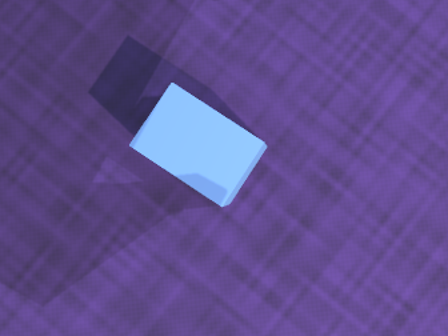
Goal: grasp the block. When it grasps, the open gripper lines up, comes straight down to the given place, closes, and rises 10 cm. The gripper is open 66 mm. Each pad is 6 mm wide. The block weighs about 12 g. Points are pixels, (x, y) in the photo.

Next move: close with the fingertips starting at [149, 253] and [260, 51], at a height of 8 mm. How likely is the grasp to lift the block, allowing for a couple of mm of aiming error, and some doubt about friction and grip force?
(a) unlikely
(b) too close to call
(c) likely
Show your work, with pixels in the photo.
Way in: clear.
The fingers overlap it by 14 mm from their tips.
Width at the pads: 20 mm
Once gripped, the pads press on it about 5° from head-on.
Weight: about 12 g
Center of mass: [202, 146], 1 mm horizontally from the middle of where it's gripped
The pads can hold that.
Answer: c
